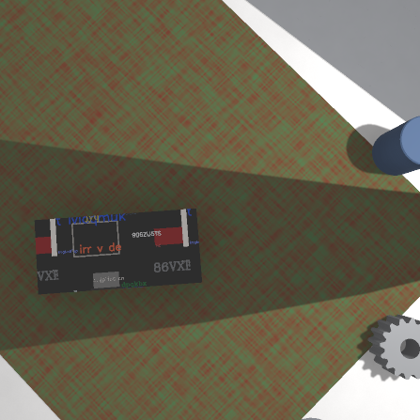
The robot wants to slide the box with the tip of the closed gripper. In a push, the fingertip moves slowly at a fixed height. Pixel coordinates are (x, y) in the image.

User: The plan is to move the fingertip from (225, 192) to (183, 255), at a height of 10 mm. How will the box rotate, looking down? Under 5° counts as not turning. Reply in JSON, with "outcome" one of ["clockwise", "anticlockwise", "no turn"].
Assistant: {"outcome": "clockwise"}
